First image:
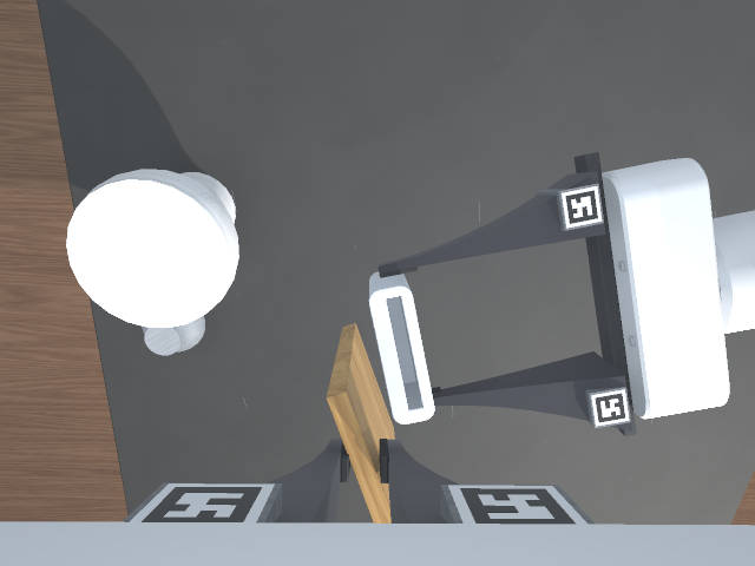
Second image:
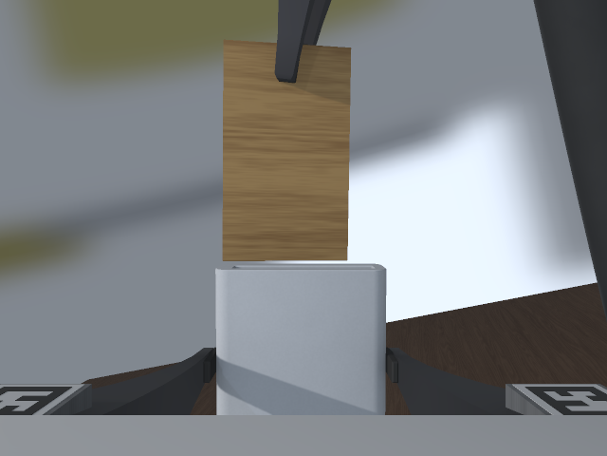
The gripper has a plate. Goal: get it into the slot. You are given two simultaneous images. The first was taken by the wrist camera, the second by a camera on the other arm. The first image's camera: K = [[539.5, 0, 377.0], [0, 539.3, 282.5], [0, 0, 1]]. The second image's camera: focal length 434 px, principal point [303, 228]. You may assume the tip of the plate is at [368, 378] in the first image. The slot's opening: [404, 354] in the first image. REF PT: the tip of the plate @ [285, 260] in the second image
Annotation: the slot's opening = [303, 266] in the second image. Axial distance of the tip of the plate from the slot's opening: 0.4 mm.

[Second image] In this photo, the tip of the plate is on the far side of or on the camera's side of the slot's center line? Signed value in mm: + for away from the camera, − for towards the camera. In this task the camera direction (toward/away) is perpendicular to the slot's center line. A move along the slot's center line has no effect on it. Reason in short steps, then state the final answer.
The second image: leading end at [285, 260], slot at [303, 266]
The first image: leading end at [368, 378], slot at [404, 354]
Let g be the gap along the axis, d the offset away from the second image's camera, and s the offset to the right in the second image
s ≈ -6.8 mm
In the second image it looks 2.7 mm out along the axis: 0.99 g + 0.13 d = 2.7
In the first image it looks -17.0 mm across the axis (right is positive): -1.0 d - 0.01 s = -17.0
Solving: g = 0.5 mm, d = 17.1 mm
Answer: 17.1
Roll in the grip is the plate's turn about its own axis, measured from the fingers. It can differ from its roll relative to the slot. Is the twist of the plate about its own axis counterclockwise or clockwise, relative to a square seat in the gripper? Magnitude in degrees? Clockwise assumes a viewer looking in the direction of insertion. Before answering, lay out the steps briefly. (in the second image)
Across its leading end, its midline runs from [222, 260] to [345, 259]
Square in the fingers, that would run from [227, 257] to [347, 262]
So it's rolled about 20° counterclockwise
Answer: 20 degrees counterclockwise
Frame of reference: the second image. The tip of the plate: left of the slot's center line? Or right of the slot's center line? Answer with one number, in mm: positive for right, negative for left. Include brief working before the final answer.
Leading end at [285, 260], slot at [303, 266]
Gap along the axis ≈ 0.4 mm
Pushed straight in, it lands at [285, 261]
Its miss has a component of 17.9 px left
Scale that way ≈ 2.65 px/mm
Offset = 17.9 / 2.65 = 6.8 mm
Answer: -6.8
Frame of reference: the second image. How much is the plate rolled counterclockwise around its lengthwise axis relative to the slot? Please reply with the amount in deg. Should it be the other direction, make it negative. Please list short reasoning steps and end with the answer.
Across its leading end, its midline runs from [222, 260] to [345, 259]
Matched to the slot, that would run from [223, 259] to [347, 260]
So it's rolled about 8° counterclockwise
Answer: 8
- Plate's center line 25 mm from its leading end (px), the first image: [368, 399]
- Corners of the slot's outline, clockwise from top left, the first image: [385, 299], [400, 296], [422, 407], [408, 410]
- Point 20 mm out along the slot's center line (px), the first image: [407, 369]
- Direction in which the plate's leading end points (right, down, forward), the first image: [-0.01, -0.15, 0.99]
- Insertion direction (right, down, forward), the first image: [-0.01, -0.16, 0.99]
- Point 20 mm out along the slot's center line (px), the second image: [303, 210]
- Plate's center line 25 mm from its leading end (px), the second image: [286, 196]
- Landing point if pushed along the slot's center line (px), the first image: [368, 378]
